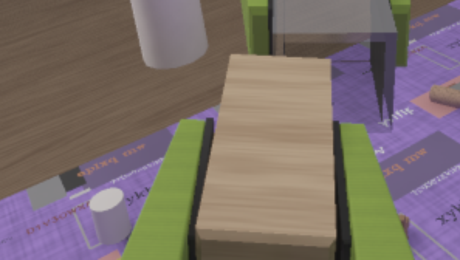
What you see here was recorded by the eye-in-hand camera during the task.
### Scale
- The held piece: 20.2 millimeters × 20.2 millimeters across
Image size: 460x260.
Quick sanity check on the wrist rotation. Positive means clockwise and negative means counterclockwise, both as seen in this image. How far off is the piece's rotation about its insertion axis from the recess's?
2°

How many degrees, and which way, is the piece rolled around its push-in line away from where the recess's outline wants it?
2° clockwise.

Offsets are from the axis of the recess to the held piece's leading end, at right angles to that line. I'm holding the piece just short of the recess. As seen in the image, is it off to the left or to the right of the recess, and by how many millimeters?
To the left, 11.6 mm

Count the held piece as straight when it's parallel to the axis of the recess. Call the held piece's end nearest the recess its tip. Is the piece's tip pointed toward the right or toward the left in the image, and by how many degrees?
Toward the right, 2°
